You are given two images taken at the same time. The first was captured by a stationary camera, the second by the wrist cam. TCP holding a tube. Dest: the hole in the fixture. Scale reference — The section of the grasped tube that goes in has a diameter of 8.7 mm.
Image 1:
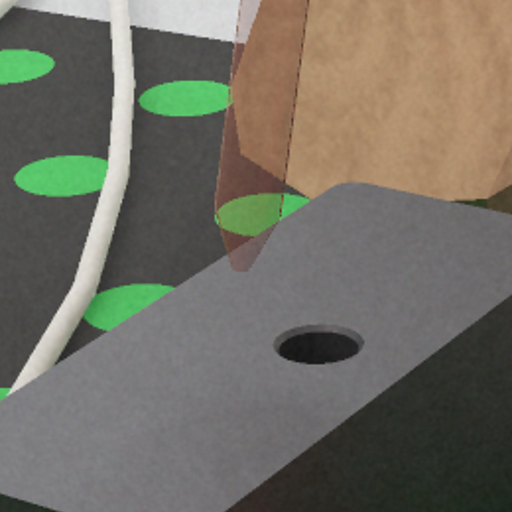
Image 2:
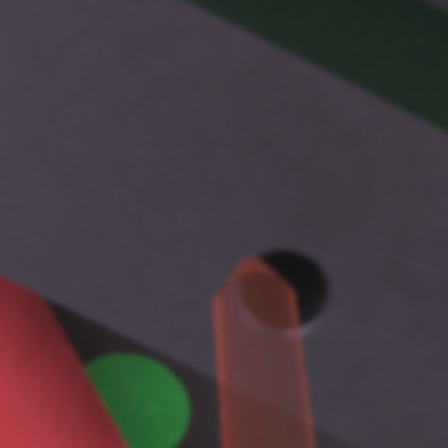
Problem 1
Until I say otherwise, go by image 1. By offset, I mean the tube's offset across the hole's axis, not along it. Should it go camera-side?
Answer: No.
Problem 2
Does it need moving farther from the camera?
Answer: Yes.
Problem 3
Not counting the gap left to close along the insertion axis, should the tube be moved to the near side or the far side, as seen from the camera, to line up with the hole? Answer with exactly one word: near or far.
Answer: far
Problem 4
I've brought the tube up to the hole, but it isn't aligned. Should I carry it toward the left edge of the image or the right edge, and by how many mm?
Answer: The right edge, 10 mm
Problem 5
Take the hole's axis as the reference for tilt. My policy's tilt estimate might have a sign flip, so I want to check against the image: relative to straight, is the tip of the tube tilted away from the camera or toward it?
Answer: The tip is tilted toward the camera.
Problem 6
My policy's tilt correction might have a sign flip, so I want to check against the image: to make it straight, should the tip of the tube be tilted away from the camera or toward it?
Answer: The tip should be tilted away from the camera.
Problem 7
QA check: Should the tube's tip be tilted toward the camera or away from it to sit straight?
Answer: The tip should be tilted 8° away from the camera.
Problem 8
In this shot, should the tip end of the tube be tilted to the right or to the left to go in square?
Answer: It should be tilted to the right.
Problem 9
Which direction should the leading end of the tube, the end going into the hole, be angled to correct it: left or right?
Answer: right
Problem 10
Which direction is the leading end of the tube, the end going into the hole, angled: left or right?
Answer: left
